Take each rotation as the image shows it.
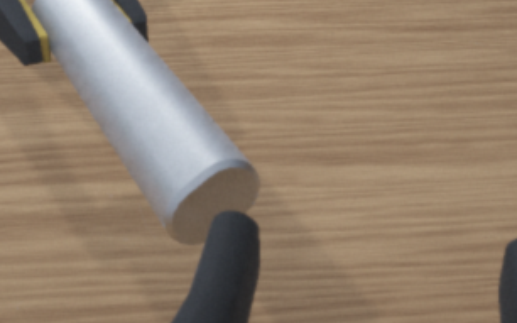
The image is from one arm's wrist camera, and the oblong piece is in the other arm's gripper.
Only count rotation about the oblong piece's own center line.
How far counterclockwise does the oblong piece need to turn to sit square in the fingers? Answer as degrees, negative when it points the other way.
-32

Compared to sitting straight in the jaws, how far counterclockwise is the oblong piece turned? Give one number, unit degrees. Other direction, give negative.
32
